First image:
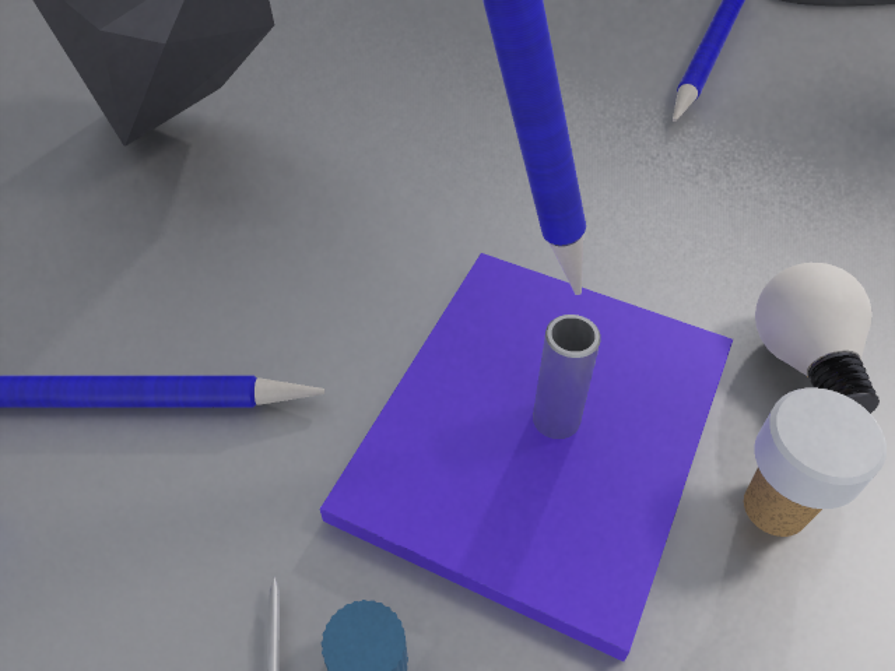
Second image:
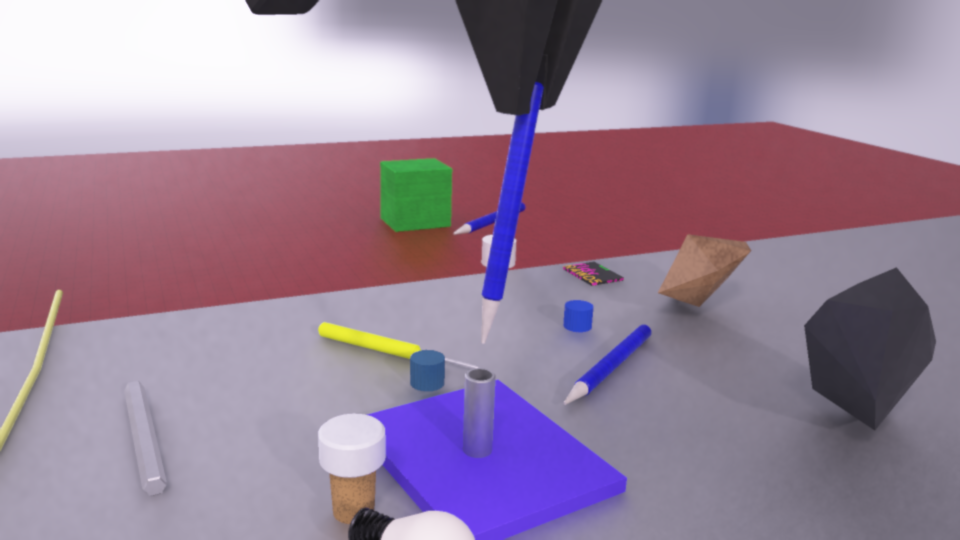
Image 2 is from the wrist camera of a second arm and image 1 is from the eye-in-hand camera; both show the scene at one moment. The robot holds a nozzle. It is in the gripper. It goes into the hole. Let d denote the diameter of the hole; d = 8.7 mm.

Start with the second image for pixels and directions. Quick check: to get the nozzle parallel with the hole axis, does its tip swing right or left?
Right

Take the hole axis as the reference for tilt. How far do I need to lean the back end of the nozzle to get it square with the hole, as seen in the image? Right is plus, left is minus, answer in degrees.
-8°

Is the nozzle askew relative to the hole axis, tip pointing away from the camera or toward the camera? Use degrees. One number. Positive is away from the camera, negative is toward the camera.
-13

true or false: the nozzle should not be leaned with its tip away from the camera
false

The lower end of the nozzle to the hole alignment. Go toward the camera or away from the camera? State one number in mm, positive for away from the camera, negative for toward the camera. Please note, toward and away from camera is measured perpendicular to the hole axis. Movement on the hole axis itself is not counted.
-0.3
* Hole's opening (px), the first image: [573, 334]
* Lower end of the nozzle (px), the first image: [578, 292]
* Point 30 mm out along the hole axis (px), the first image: [594, 225]
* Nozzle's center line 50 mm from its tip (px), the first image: [527, 65]
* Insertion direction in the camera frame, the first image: [0.00, 0.62, 0.79]
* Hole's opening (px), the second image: [480, 374]
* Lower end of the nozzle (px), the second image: [483, 343]
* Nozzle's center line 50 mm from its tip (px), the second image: [509, 204]
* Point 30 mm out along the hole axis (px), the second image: [483, 297]
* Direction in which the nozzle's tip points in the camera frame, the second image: [-0.18, 0.98, 0.12]
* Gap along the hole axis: 12.4 mm
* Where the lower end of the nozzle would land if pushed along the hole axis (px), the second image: [481, 374]
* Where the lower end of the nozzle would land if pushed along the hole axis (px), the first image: [570, 333]

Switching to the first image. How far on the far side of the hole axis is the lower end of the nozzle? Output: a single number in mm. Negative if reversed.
0.2
